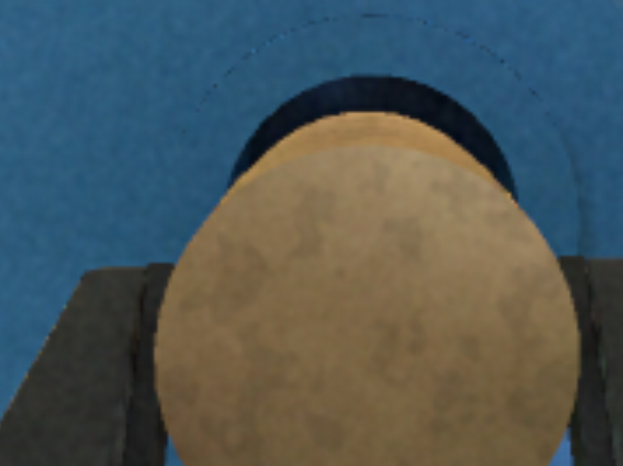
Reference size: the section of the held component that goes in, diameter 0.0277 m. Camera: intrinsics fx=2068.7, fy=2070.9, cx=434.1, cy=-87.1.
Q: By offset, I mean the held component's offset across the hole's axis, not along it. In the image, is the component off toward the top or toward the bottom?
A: Bottom

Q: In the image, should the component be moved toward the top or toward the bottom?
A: Top
